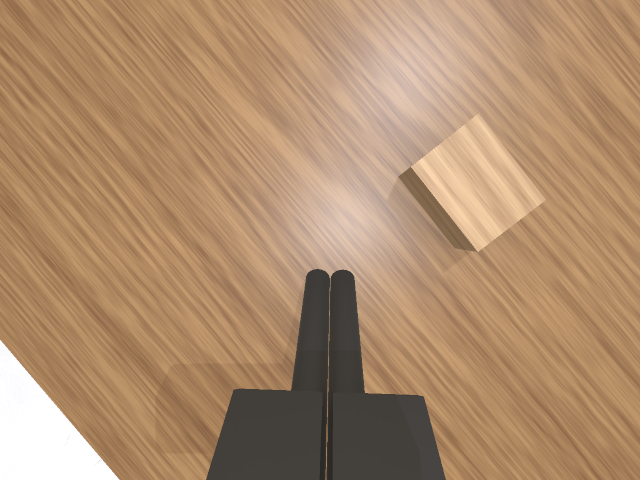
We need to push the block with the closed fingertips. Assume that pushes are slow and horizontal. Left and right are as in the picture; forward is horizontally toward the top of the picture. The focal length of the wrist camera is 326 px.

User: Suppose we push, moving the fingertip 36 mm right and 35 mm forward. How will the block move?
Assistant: It slides, and turns clockwise by about 25° (seen from above).

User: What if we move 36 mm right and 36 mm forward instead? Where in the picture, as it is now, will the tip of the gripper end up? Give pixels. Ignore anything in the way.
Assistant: (436, 185)

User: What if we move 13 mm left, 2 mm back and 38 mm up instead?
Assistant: (275, 328)

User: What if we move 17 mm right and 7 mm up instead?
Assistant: (381, 294)
